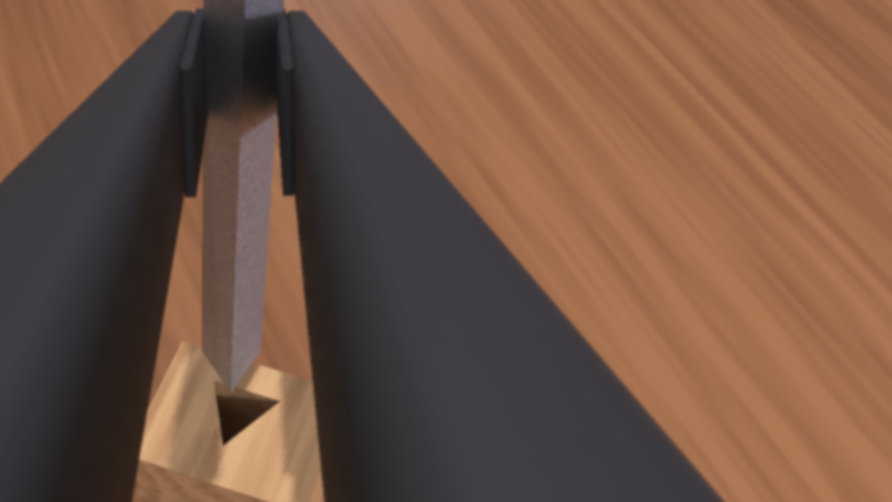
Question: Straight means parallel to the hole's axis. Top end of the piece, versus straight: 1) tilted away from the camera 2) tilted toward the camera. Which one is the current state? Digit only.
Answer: 1
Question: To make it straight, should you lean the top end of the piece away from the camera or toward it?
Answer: toward
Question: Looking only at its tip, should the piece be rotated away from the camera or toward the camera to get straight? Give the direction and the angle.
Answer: Away from the camera, 7°
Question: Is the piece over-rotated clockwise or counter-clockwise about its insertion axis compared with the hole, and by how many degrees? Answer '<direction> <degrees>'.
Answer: counter-clockwise 22
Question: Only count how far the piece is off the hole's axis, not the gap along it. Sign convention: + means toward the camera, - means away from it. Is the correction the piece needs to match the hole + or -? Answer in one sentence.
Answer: The correction is +.
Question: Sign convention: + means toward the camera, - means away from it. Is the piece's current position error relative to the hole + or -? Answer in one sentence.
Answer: The error is -.
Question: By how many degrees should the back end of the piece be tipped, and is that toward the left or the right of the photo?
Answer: 5°, toward the left.
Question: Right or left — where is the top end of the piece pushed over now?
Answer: It is pushed over to the right.
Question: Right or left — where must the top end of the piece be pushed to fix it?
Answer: It must be pushed to the left.
